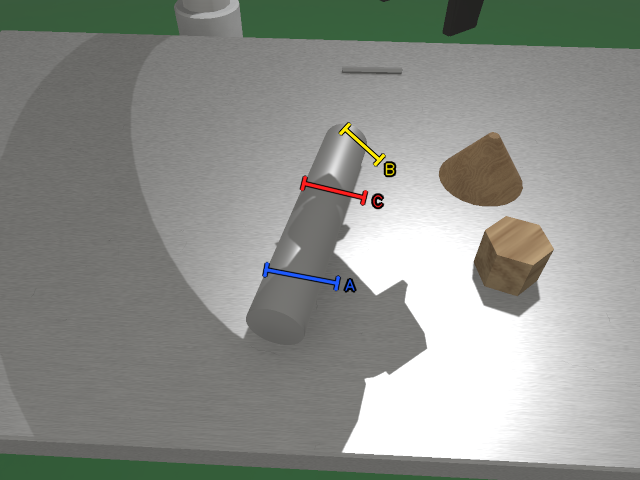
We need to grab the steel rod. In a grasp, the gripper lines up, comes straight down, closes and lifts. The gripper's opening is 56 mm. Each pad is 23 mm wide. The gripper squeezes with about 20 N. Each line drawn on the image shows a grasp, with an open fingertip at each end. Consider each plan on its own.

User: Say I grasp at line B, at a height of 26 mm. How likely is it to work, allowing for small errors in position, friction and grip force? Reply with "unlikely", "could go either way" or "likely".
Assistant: unlikely

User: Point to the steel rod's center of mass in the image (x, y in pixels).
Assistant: (316, 218)

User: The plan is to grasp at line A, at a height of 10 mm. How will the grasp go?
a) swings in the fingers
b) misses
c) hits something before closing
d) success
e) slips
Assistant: a
